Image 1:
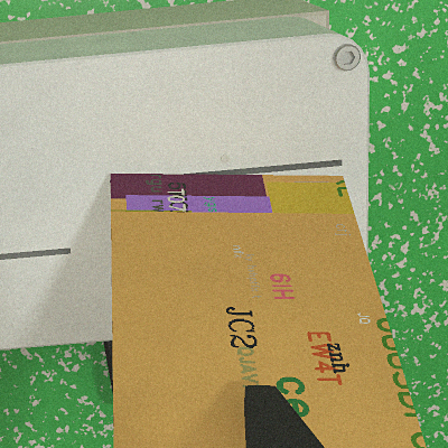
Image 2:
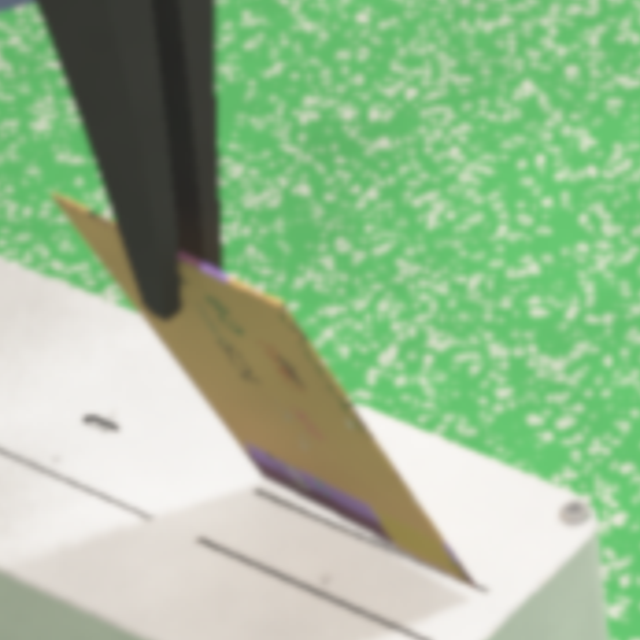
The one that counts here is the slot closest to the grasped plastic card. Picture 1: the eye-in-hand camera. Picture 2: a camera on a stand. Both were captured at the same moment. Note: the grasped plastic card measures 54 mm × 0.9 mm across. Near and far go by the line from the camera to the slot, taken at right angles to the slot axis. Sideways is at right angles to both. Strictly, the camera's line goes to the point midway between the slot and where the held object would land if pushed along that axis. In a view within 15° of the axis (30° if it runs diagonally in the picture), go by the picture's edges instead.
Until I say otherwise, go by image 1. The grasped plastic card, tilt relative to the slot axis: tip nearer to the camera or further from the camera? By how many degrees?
nearer, 16.9°

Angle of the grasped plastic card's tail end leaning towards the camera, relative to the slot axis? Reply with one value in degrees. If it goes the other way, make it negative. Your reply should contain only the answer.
-16.9

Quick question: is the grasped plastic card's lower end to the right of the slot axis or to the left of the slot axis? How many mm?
left, 0.2 mm

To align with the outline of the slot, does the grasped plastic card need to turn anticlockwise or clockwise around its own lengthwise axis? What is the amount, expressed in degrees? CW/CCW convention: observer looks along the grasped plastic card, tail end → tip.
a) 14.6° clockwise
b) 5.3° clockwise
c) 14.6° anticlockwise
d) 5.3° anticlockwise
d

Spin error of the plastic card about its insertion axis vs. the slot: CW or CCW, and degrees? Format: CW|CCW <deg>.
CW 5.3

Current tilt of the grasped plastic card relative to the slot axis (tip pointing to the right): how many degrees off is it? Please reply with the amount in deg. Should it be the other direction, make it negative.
+12.2

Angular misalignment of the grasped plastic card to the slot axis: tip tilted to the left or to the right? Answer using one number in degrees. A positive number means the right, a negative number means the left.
+12.2
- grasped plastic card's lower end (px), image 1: [226, 175]
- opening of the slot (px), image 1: [225, 173]
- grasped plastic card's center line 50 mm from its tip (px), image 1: [249, 319]
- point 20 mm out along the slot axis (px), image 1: [238, 194]
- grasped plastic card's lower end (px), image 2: [367, 530]
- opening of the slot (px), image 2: [369, 540]
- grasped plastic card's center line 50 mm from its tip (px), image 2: [255, 374]
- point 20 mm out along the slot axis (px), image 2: [356, 455]
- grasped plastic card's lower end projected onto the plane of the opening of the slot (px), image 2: [368, 539]
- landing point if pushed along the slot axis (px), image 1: [224, 173]
